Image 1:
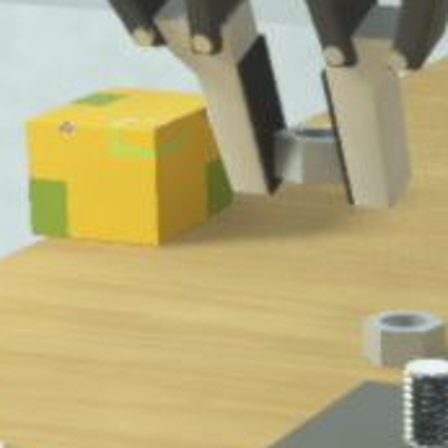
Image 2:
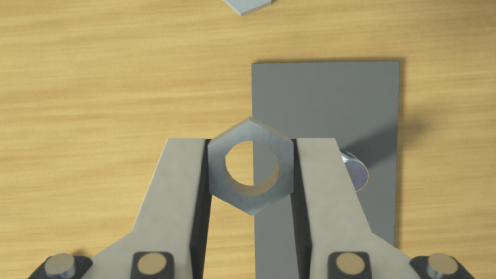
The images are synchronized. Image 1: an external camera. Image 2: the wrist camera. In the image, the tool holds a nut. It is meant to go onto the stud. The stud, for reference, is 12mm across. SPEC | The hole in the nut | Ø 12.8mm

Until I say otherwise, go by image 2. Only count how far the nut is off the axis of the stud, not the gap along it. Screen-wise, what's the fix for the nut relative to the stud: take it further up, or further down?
Take it further down on the screen.

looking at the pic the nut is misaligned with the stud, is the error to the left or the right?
to the left

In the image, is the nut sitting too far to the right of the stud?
No
